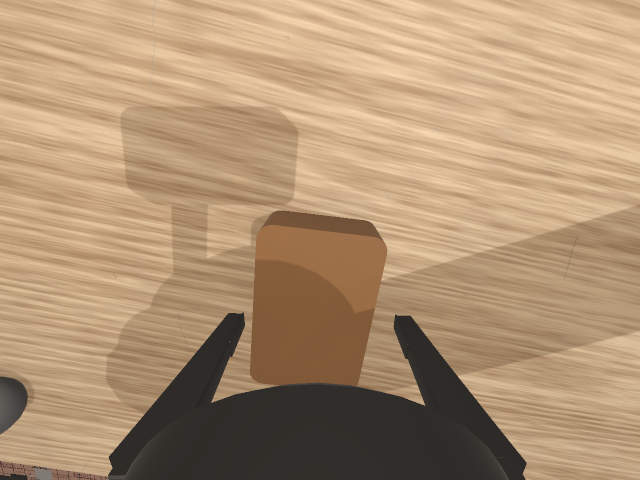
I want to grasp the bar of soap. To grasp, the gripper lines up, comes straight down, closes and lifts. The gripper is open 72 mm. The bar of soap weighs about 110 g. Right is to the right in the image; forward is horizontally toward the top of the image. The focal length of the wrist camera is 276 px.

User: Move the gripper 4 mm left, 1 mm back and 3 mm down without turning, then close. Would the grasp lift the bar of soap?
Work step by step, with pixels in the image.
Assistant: Open fingertips: (239, 315) and (384, 317)
Their height above the table: 23 mm
Way in: clear.
The fingers overlap it by 3 mm from their tips.
Width at the pads: 58 mm
Once gripped, the pads press on it about 5° from head-on.
Weight: about 110 g
Center of mass: (313, 303), 1 mm horizontally from the middle of where it's gripped
The pads can hold that.
Answer: Yes.
